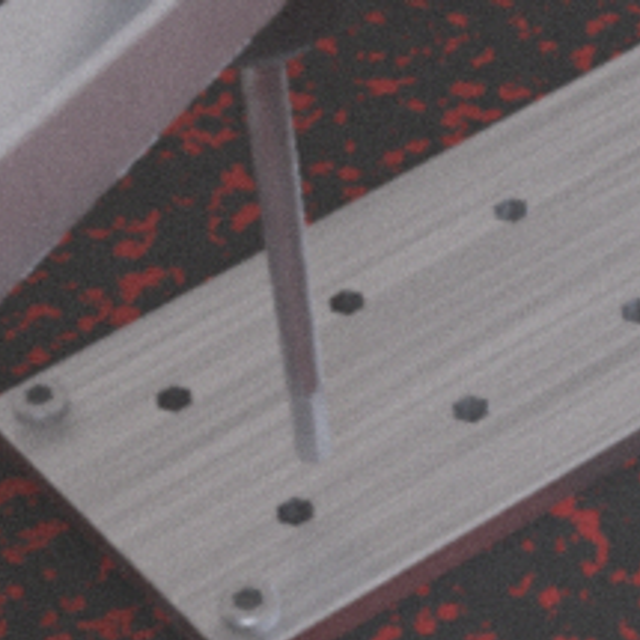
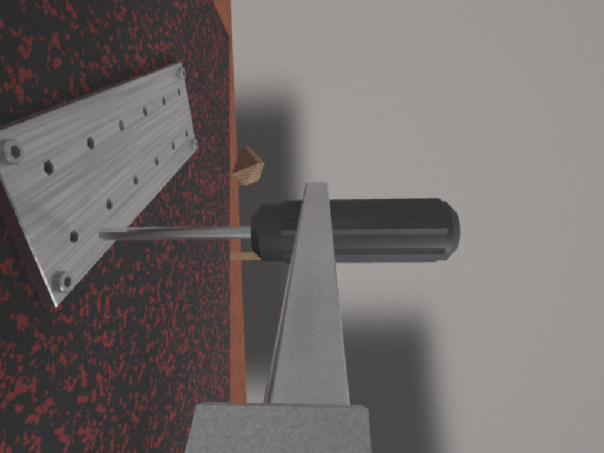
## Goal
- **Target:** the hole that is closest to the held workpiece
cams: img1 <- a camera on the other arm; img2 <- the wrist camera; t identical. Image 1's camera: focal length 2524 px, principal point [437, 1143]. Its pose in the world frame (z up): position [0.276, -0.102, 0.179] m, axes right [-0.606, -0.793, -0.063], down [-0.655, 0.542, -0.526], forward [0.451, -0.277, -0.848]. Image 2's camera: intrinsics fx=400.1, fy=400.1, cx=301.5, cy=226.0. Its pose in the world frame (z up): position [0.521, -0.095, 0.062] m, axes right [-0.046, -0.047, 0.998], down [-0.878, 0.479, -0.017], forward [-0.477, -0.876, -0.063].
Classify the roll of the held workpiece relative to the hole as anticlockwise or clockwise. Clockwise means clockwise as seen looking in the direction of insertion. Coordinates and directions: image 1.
anticlockwise
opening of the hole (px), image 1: [295, 512]
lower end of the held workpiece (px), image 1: [313, 452]
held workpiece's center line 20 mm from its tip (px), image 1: [294, 305]
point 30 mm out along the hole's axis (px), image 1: [262, 292]
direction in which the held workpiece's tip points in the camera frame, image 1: [0.06, 0.52, 0.85]
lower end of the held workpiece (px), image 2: [100, 234]
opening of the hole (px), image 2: [74, 236]
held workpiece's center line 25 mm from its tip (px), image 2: [173, 233]
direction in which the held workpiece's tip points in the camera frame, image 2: [-1.00, 0.01, 0.06]
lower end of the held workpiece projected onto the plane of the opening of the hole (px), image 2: [79, 234]
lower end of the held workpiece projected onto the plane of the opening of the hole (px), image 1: [320, 503]
